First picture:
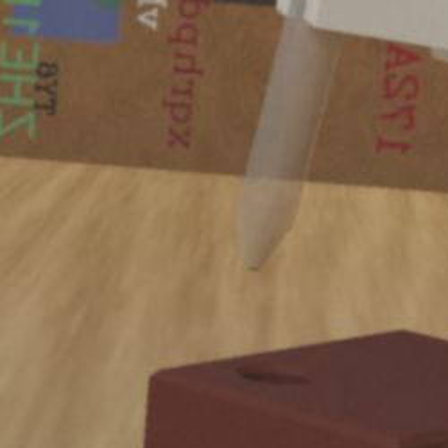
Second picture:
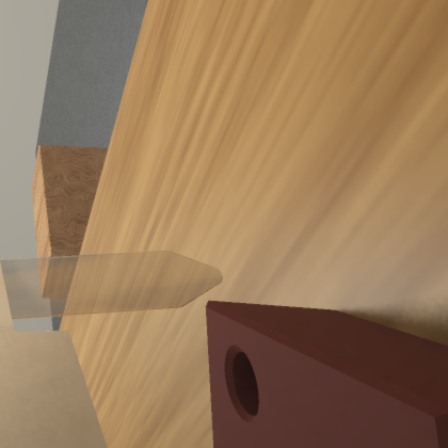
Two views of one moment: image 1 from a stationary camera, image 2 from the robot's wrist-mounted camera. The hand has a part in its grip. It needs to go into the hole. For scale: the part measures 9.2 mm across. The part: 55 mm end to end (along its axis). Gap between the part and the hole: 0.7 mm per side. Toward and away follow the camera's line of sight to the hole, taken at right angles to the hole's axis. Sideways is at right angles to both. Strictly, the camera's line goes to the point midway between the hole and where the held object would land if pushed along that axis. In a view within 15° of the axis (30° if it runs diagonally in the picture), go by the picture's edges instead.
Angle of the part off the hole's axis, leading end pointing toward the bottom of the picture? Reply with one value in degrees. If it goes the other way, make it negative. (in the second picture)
-7.5

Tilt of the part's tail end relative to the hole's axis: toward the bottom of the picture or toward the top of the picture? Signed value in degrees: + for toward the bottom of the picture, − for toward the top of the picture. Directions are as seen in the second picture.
7.5

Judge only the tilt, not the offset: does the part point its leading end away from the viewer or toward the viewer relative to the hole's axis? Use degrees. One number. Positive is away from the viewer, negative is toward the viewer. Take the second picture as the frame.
5.0

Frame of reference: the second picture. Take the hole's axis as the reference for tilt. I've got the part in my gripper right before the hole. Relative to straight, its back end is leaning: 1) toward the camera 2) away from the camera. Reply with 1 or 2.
1

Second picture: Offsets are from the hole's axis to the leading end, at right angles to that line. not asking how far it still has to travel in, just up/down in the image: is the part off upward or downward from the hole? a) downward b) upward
b

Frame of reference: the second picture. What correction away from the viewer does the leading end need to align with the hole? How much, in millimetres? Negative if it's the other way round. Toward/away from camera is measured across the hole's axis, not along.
21

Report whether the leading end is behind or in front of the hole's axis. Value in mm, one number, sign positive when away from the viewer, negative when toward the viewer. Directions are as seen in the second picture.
-21
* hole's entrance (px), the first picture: (277, 373)
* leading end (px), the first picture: (251, 269)
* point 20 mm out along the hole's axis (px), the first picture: (290, 238)
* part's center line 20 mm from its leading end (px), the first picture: (284, 144)
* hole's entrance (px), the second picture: (240, 382)
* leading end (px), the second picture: (218, 275)
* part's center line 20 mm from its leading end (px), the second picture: (104, 282)
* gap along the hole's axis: 10 mm
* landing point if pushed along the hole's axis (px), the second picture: (281, 280)
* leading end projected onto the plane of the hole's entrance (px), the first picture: (245, 333)

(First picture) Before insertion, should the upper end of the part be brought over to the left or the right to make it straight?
left

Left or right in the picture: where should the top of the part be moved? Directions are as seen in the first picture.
Left

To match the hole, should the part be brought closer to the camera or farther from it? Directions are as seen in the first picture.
Closer
